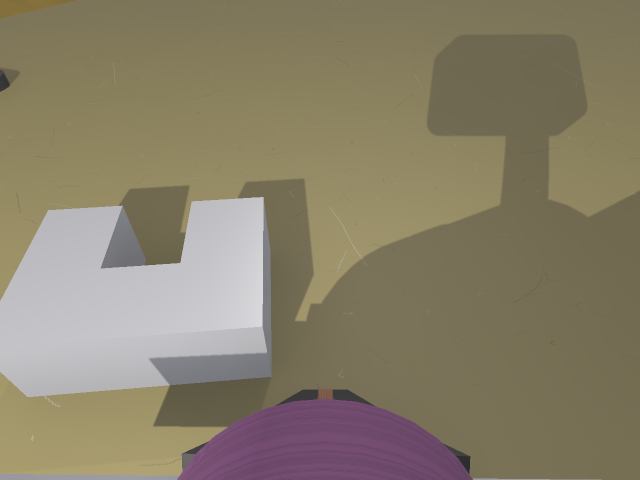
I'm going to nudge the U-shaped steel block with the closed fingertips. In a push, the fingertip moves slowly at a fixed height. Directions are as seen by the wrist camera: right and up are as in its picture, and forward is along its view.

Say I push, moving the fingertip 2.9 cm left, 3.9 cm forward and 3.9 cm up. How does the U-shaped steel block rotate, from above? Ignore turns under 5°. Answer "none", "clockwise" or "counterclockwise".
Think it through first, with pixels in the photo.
The push goes from [325, 397] to [254, 270].
In the photo, it goes mostly up.
The center of mass is at [153, 295]. Projected to the push's height, it's at [159, 309].
The push's line passes right of the center of mass.
Pushing up, right of the center of mass, turns it counterclockwise.
Answer: counterclockwise

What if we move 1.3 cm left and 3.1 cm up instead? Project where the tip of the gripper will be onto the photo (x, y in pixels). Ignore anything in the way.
[286, 302]
